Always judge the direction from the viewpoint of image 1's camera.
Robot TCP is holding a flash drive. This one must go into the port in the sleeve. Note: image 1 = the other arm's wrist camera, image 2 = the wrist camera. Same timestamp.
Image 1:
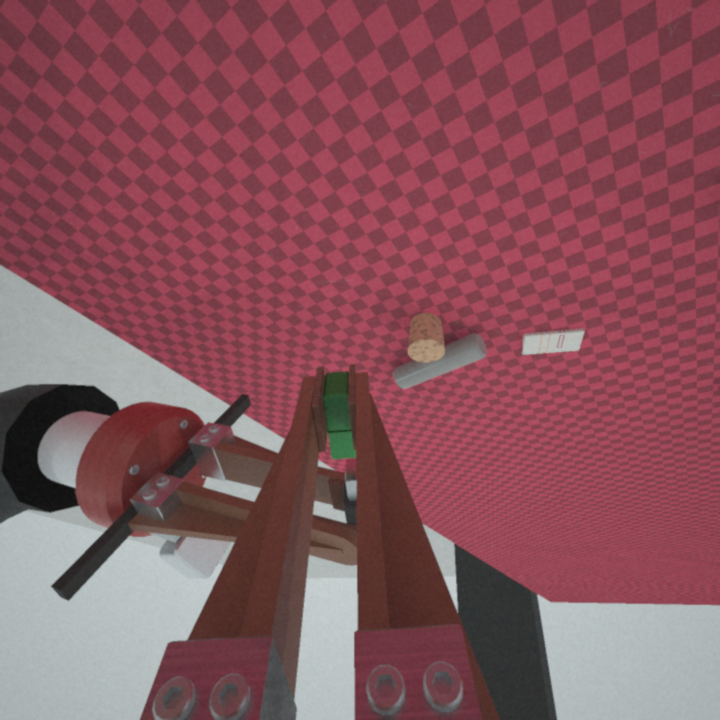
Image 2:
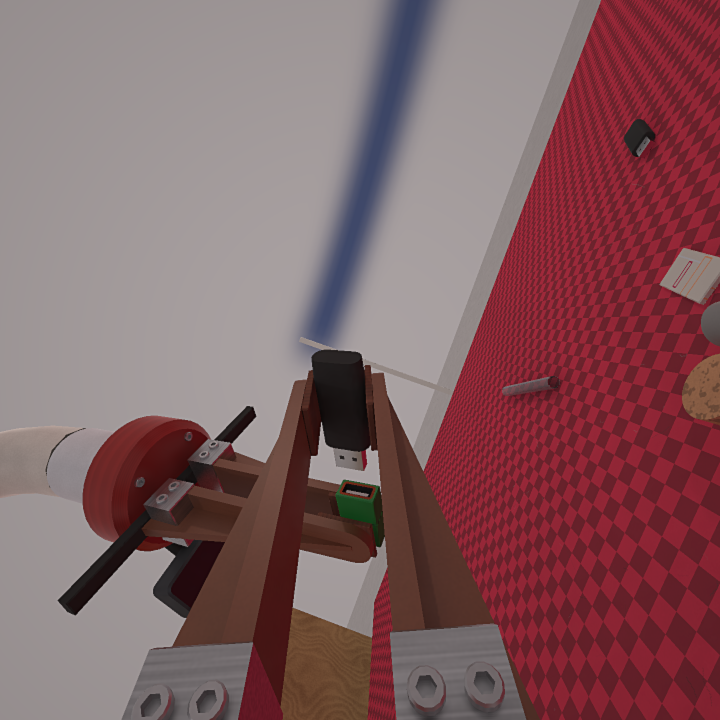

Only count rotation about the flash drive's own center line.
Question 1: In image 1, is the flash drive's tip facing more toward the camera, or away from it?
Toward
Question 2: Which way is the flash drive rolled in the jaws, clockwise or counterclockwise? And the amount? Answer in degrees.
Counterclockwise, 20°
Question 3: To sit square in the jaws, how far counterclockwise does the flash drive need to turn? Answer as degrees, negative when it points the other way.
-20
